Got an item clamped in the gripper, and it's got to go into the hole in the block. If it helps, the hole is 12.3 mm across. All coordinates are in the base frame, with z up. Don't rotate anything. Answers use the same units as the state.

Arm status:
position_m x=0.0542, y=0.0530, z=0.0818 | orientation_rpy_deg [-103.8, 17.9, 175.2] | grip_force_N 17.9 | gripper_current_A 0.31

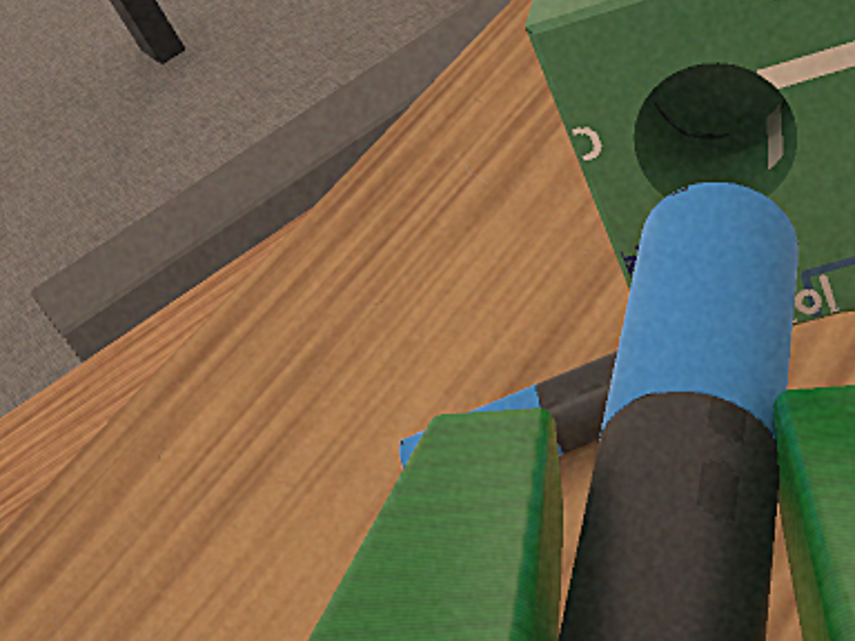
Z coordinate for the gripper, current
0.0818 m
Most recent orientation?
[-103.8, 17.9, 175.2]
